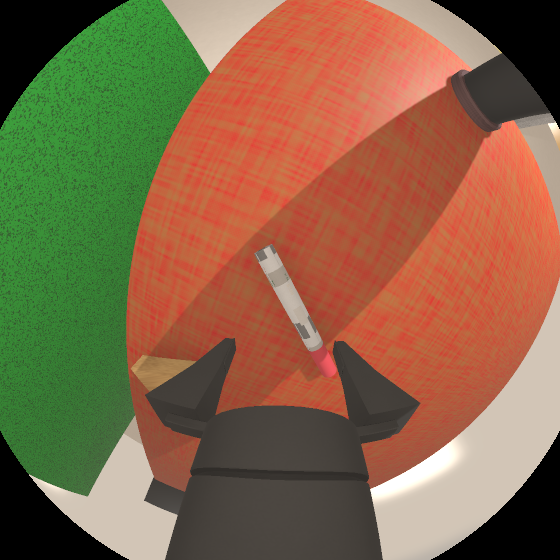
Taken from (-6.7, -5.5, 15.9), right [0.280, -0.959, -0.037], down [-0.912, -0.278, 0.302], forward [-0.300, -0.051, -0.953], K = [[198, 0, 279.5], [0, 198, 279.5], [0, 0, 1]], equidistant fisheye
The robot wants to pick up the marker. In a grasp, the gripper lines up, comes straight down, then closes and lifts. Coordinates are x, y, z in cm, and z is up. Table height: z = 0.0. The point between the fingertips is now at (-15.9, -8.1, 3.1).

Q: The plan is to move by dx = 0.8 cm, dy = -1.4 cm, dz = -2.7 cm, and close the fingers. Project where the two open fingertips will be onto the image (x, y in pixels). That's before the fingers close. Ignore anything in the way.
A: (258, 324) and (344, 325)

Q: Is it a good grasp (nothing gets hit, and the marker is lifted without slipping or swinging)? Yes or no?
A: Yes

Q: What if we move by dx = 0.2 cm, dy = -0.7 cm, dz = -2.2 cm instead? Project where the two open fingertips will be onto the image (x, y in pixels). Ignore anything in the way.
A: (249, 330) and (336, 332)

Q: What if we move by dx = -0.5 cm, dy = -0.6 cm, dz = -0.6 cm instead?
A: (242, 346) and (335, 348)

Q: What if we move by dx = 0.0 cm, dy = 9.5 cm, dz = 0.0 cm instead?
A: (140, 308) and (217, 315)

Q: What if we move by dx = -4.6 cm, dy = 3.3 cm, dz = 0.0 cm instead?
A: (195, 368) and (278, 377)

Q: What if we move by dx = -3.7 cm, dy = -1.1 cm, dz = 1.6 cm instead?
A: (237, 389) and (330, 392)

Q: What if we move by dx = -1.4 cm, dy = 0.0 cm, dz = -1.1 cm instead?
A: (235, 348) and (324, 351)

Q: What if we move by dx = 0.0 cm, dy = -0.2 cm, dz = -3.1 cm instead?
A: (245, 325) and (328, 327)
